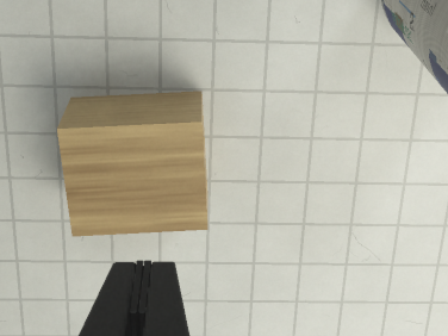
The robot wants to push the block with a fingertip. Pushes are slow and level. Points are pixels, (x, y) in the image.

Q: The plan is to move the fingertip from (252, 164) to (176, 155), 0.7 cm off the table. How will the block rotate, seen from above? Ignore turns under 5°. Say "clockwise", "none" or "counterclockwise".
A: none
